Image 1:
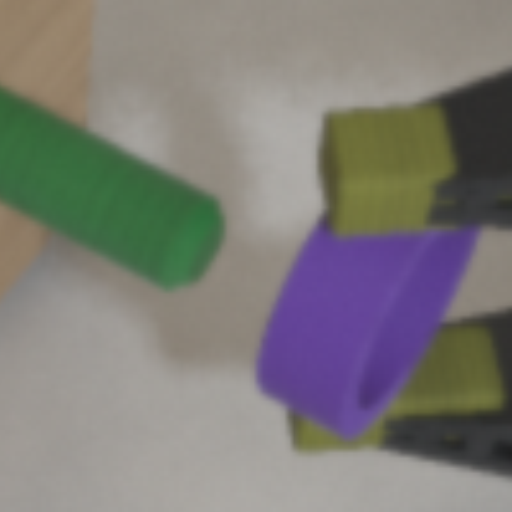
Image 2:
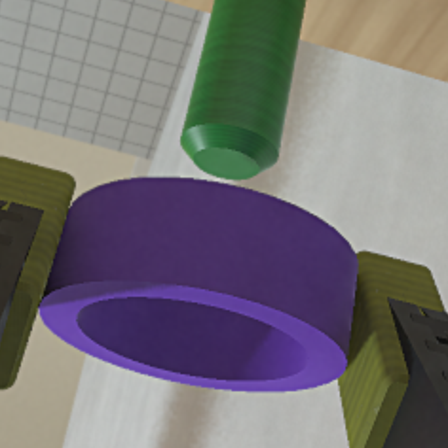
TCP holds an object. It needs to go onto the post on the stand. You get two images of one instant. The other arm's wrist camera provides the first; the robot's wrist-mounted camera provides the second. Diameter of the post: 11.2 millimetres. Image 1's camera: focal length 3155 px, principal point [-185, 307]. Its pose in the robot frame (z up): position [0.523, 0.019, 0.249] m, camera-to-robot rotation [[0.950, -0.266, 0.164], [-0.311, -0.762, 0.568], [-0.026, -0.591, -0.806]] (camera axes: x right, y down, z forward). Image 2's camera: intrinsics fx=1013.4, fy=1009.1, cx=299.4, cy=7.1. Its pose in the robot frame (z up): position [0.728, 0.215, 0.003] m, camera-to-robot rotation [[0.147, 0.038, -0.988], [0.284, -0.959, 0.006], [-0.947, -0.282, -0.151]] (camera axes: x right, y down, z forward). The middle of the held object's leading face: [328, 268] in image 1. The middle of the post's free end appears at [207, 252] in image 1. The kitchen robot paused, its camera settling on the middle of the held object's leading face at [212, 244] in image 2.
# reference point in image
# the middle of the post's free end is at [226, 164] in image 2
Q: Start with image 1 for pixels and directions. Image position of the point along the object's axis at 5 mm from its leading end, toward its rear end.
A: [371, 291]
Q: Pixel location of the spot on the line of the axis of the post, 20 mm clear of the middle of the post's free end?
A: [376, 341]
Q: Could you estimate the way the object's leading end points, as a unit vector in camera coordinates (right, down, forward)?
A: [-0.81, -0.46, 0.36]
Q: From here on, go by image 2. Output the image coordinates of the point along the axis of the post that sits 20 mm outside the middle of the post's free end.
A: [188, 343]
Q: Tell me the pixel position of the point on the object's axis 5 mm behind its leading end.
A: [202, 292]
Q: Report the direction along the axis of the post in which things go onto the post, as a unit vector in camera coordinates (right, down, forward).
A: [0.14, -0.80, 0.59]
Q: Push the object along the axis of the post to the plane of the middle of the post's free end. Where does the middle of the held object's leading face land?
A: [233, 144]
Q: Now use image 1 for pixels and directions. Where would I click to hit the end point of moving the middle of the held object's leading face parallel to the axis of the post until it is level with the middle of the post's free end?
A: [232, 218]
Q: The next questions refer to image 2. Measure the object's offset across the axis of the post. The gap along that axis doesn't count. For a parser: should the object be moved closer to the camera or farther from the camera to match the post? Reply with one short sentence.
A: It should be moved farther from the camera.
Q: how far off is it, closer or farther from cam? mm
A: closer, 5 mm
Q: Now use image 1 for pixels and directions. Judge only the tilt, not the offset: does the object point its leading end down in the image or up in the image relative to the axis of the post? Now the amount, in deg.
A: 0 degrees
